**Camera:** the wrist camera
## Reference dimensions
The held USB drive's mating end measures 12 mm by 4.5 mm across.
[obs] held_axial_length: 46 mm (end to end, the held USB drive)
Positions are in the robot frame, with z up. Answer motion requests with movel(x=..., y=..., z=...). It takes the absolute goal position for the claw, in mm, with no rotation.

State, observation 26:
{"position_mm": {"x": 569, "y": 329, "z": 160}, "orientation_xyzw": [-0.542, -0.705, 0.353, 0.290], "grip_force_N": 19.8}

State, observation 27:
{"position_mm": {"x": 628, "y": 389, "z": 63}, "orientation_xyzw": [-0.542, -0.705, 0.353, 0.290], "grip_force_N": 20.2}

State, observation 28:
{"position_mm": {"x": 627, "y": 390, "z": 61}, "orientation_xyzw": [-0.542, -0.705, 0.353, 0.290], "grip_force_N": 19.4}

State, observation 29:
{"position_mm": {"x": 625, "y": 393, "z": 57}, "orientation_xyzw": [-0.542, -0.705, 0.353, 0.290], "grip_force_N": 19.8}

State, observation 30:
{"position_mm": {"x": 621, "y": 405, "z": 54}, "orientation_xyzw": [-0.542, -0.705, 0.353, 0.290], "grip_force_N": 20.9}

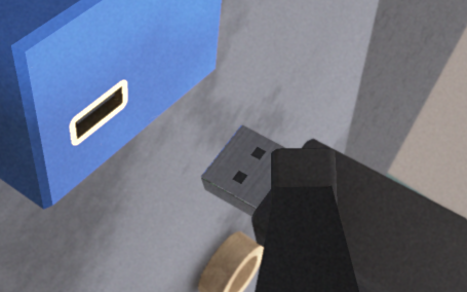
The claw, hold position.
movel(x=621, y=405, z=54)
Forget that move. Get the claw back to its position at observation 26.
movel(x=569, y=329, z=160)
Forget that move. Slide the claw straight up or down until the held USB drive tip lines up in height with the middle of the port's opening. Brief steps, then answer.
Now at {"x": 621, "y": 405, "z": 54}
Move by {"x": 0, "y": 0, "z": -26}
x: 621 + 0 = 621
y: 405 + 0 = 405
z: 54 - 26 = 28
Answer: movel(x=621, y=405, z=28)
